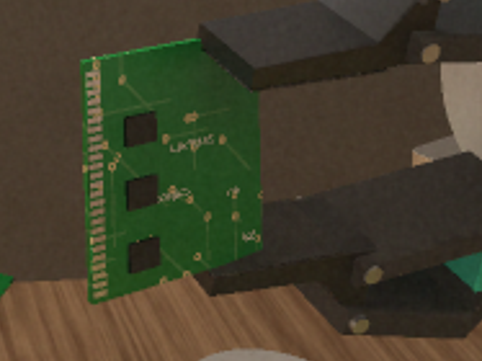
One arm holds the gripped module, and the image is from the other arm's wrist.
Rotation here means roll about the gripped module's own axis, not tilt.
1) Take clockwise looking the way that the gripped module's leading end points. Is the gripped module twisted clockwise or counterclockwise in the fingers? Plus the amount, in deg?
Clockwise, 18°

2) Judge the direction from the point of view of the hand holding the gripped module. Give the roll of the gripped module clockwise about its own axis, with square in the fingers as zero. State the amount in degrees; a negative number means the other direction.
18

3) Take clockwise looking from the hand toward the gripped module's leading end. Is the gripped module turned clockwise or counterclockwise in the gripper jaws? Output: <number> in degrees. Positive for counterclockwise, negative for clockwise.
-18

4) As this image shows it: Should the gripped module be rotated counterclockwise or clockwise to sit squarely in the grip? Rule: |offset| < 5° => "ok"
Clockwise
